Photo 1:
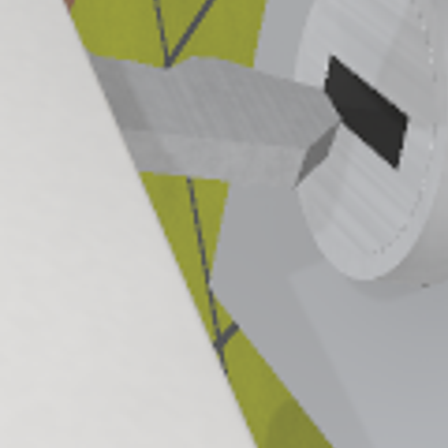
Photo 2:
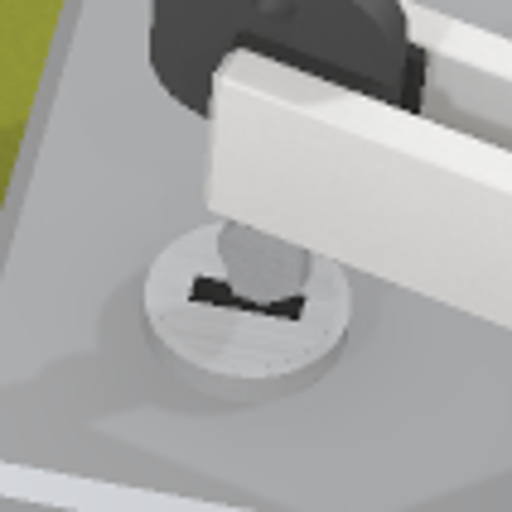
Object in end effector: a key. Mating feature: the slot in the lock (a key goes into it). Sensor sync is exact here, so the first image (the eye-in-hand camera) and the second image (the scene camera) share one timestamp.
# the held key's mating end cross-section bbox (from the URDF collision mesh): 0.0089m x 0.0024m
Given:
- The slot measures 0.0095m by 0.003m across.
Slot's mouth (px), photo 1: (363, 110)
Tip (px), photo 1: (325, 122)
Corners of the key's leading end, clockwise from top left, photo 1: (322, 88), (341, 118), (327, 156), (309, 126)
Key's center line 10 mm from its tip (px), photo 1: (143, 101)
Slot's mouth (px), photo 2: (247, 298)
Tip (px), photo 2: (253, 289)
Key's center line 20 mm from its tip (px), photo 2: (268, 133)
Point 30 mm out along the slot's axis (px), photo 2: (270, 62)
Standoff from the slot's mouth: 2.2 mm
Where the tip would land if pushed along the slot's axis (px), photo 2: (251, 306)
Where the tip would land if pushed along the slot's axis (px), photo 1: (364, 126)
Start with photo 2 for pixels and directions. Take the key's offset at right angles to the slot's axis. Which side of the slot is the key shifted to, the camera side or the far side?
The camera side, 0.8 mm.
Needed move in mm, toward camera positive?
-0.8 mm
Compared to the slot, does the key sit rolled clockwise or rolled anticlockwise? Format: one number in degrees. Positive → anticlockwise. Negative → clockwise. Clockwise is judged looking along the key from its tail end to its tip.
-14
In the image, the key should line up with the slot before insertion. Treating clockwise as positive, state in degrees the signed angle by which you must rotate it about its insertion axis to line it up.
-14°
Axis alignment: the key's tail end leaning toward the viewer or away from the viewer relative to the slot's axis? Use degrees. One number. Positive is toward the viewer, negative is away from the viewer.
0
